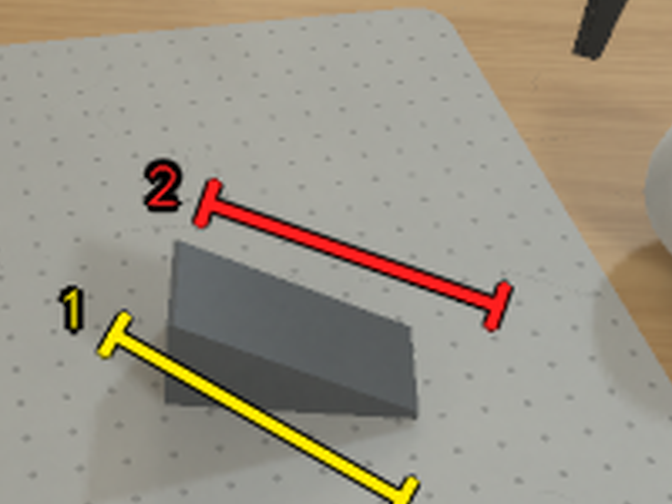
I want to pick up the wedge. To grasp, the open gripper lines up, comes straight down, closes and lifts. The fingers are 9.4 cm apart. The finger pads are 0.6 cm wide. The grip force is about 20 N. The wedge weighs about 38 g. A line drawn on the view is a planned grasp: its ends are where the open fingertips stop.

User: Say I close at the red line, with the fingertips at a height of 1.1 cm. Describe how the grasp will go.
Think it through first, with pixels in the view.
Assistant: Open fingertips: (207, 203) and (497, 306)
Way in: clear.
Between the pads: nothing. They close 1.7 cm to the side of it.
Answer: The fingers miss it, and close on air.
